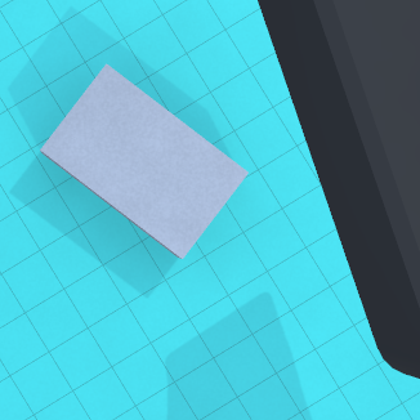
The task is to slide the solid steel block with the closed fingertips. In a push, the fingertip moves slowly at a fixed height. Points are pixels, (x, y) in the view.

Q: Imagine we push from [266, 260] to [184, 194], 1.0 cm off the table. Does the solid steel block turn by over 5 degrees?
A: No.

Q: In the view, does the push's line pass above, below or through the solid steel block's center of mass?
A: Through it

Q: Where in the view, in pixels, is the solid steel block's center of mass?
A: [142, 162]
